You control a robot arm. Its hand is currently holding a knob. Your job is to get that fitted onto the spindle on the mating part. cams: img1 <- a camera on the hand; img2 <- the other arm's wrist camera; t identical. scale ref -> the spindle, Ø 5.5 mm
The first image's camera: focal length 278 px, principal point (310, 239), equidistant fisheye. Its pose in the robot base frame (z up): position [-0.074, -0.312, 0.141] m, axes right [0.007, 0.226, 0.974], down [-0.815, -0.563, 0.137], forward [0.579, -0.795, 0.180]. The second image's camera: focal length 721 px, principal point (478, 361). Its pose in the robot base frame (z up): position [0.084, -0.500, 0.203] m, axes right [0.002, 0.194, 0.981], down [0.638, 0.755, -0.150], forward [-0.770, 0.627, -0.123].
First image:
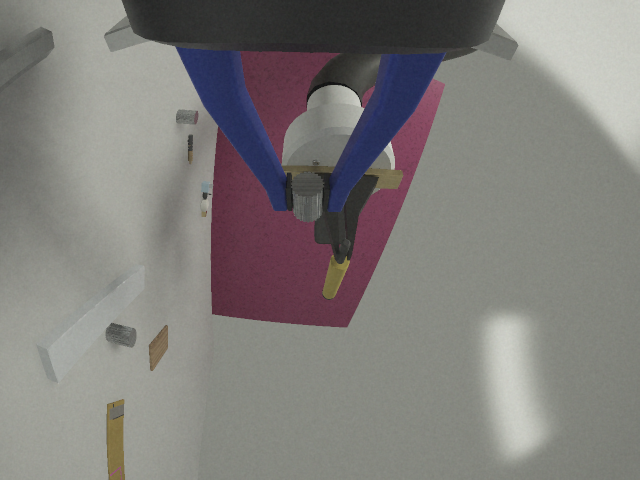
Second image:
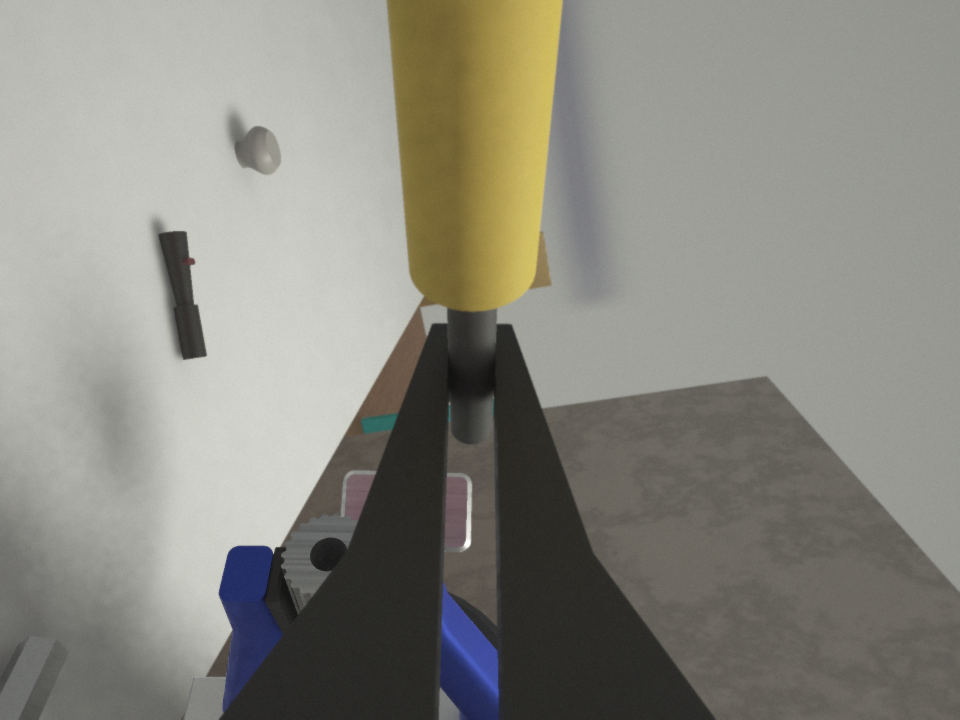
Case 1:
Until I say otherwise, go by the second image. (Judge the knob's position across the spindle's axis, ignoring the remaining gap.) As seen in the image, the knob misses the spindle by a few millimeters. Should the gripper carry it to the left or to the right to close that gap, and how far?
To the right, 22.7 mm
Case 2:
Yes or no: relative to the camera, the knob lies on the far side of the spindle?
No
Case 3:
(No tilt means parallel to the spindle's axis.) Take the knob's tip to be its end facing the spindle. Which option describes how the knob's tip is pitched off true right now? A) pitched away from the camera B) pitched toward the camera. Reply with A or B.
A
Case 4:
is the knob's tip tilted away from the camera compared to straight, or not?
yes
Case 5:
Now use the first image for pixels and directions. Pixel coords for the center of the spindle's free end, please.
(346, 242)
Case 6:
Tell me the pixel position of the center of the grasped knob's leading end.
(307, 209)
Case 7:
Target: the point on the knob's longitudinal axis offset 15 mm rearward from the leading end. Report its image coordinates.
(307, 191)
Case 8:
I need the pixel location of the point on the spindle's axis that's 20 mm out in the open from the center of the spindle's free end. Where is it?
(351, 226)
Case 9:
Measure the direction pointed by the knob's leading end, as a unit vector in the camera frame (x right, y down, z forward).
[0.00, 0.46, 0.89]
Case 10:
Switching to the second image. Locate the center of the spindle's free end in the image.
(471, 431)
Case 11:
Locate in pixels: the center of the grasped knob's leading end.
(328, 554)
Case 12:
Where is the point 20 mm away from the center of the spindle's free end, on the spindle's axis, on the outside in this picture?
(470, 504)
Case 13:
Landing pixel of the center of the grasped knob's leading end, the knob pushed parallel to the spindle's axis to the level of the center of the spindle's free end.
(299, 466)
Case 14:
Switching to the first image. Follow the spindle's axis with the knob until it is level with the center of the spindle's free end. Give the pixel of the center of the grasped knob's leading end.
(307, 233)
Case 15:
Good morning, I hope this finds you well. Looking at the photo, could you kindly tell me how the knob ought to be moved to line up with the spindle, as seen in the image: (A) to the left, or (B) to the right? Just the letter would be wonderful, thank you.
B
